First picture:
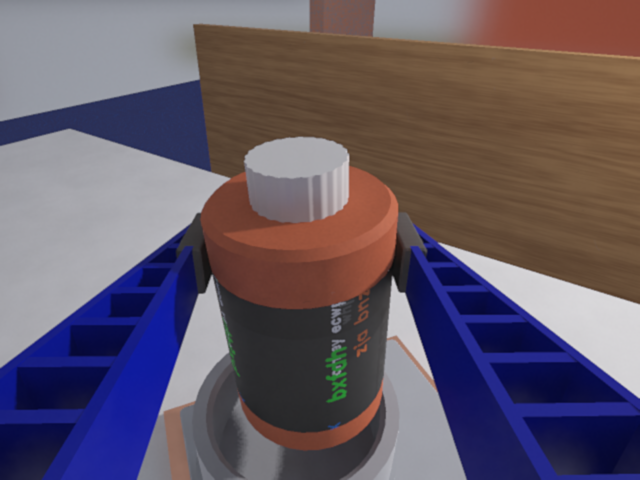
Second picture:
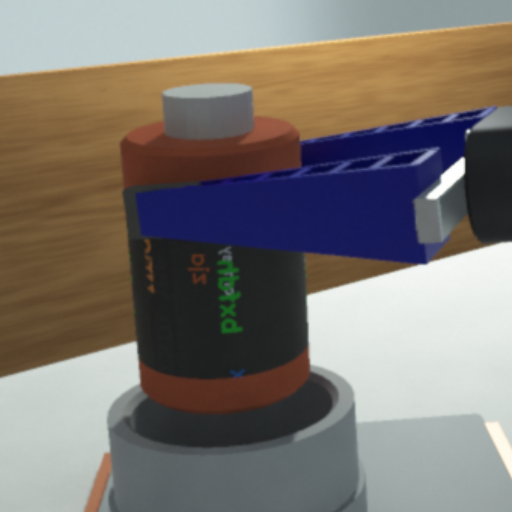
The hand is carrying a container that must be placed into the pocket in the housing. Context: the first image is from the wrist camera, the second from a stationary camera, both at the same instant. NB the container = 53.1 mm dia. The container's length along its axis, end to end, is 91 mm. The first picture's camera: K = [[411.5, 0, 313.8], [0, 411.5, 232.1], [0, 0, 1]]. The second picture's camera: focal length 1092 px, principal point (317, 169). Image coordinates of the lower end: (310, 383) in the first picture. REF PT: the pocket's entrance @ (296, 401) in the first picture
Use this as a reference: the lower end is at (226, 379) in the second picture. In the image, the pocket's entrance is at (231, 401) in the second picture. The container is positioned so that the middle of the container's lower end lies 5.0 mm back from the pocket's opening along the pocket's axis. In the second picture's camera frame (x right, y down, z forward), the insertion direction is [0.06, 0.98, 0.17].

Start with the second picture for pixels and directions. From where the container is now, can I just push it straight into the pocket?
No. Tilt the container's back end 3° away from the camera, pivoting on its lower end. Shift the container 6 mm towards the camera. Then slide it straight in.
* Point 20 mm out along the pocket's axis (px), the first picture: (296, 364)
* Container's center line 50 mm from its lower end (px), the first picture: (304, 280)
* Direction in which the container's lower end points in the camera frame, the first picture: [0.03, 0.84, 0.55]
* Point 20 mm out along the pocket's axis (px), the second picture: (226, 339)
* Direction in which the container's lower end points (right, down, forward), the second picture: [0.04, 0.97, 0.23]
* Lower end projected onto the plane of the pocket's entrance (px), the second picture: (227, 394)
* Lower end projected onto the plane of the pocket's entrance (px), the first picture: (310, 392)
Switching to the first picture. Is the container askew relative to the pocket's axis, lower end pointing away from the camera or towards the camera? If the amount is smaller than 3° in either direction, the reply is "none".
none
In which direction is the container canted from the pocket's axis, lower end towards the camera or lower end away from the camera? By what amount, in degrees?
Away, 2°
